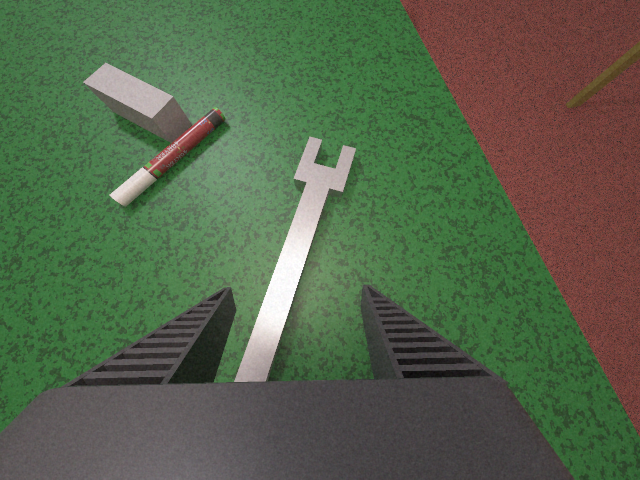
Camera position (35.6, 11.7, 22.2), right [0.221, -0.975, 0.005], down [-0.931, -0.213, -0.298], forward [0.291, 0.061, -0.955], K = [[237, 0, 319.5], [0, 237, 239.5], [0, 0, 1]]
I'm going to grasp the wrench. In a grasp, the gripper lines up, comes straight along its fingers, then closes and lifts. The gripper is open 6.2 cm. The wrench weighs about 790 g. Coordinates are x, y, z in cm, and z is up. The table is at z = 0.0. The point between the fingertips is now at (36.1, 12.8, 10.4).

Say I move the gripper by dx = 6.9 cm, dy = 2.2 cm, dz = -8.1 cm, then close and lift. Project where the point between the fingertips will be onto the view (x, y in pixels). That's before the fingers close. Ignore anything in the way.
(301, 221)

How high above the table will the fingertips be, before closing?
2.3 cm

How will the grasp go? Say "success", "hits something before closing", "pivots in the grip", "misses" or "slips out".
misses

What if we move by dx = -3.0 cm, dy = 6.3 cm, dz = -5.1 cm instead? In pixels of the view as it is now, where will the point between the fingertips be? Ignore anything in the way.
(202, 326)

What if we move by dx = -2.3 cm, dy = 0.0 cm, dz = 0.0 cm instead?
(285, 348)

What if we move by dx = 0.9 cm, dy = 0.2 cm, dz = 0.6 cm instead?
(297, 277)

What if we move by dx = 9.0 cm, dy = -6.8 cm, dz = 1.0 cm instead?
(459, 158)

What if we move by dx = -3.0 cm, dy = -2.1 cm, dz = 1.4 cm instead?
(327, 386)

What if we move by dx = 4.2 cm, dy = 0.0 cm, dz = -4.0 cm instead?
(317, 242)

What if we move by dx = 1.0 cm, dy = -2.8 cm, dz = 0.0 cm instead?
(357, 290)

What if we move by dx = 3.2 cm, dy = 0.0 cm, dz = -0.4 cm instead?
(313, 238)
